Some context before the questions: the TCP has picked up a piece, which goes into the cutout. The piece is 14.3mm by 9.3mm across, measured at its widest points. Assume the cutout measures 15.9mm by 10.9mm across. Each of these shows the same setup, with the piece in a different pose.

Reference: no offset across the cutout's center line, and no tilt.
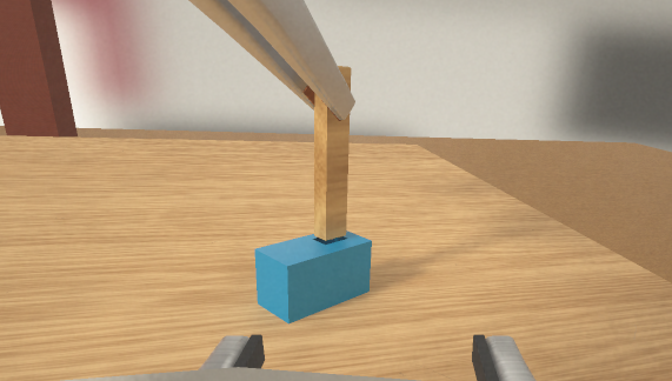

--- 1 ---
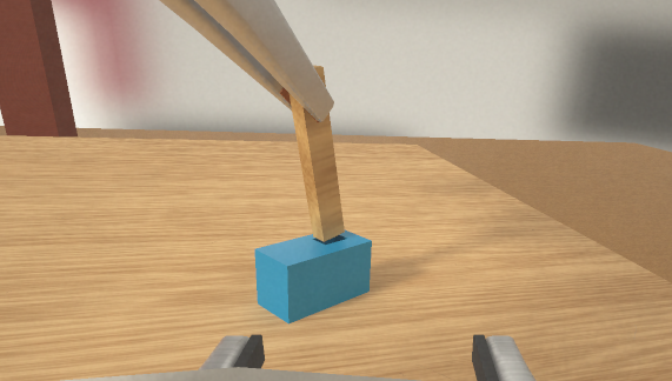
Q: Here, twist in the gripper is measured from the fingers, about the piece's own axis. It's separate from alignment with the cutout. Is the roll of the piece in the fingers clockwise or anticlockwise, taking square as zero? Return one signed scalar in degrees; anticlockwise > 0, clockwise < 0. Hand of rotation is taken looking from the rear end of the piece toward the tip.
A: 0
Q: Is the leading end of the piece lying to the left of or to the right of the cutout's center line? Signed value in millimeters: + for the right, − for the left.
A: -0.7
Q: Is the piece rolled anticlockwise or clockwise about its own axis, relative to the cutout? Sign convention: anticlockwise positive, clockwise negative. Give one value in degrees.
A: -2
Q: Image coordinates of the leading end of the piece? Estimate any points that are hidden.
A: (329, 235)

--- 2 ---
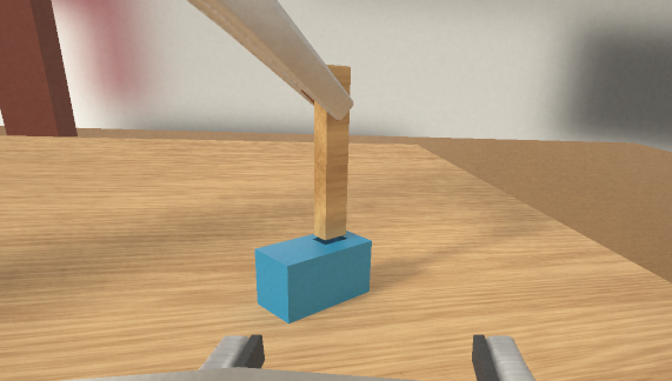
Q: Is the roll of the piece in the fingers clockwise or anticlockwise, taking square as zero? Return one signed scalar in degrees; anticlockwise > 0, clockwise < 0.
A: 22
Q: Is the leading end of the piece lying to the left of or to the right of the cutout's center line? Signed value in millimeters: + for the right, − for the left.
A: -0.2
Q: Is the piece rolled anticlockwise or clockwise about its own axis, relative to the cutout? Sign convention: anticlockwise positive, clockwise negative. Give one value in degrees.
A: 0
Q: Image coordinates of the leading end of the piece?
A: (330, 235)

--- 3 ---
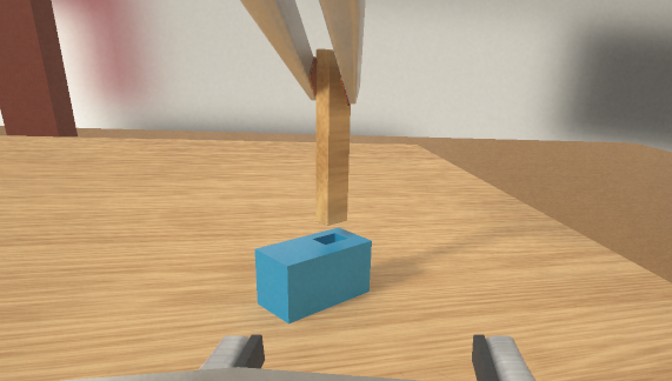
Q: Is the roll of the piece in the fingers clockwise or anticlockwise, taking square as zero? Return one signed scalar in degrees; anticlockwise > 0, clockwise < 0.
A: -30
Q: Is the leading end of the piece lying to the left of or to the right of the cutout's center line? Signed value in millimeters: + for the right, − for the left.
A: 0.5
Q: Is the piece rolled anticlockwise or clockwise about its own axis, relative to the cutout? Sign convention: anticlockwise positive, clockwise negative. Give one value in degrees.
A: 2
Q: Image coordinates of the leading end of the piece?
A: (331, 221)

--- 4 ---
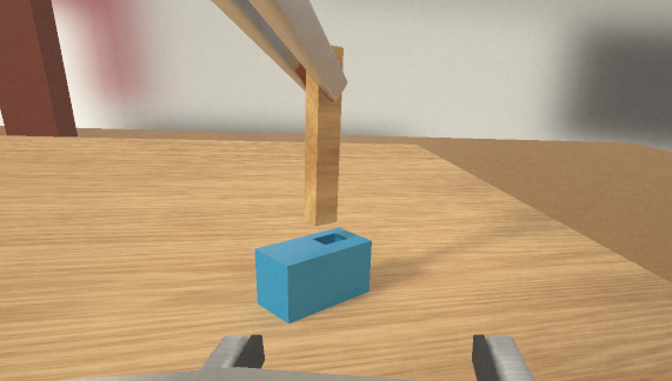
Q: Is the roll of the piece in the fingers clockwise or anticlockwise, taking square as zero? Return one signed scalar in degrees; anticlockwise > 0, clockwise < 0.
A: 0
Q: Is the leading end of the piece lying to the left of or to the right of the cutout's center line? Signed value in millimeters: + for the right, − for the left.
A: -5.2
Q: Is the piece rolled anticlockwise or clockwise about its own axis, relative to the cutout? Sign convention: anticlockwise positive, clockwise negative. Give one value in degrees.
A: 0
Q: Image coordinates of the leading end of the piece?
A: (320, 222)

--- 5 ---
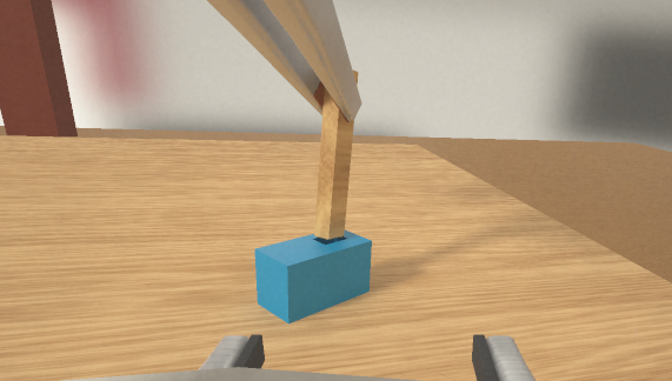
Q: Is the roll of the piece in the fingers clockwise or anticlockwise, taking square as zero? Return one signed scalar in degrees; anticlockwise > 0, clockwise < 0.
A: 0
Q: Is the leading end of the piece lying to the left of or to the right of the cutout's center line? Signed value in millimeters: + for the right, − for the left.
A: -0.6
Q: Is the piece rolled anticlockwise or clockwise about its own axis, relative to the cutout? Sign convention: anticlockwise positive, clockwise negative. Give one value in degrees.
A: 13
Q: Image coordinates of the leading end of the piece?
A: (329, 236)

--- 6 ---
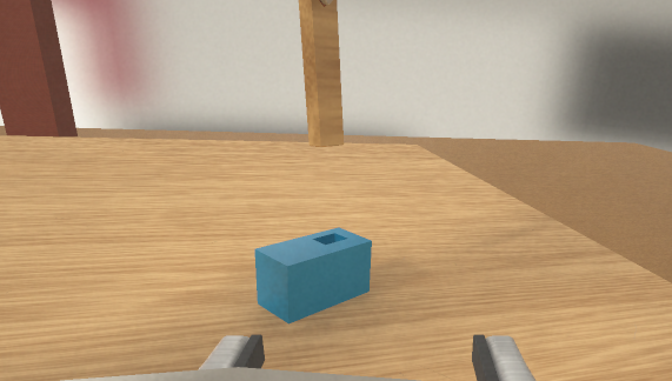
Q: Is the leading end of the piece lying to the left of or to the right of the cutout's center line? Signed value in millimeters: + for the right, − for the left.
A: -2.5
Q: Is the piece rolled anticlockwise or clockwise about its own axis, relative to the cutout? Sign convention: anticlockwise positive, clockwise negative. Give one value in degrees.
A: -1
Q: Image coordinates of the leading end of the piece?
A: (326, 145)

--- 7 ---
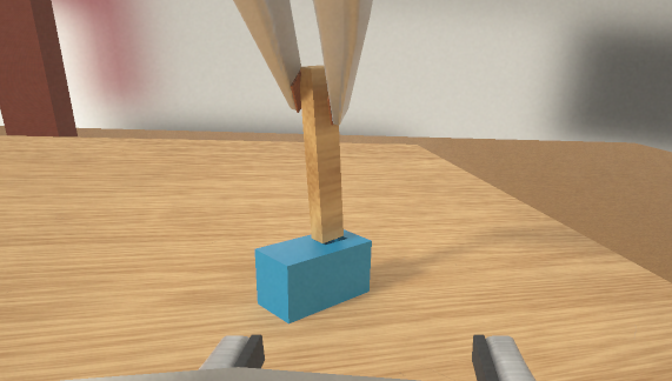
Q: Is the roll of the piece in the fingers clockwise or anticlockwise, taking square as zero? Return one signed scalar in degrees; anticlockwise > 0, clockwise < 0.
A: -29
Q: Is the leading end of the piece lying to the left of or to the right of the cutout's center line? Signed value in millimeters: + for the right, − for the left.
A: -1.4
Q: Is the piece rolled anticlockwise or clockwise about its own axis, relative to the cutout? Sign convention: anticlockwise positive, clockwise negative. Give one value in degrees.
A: -1
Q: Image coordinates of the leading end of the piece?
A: (327, 237)
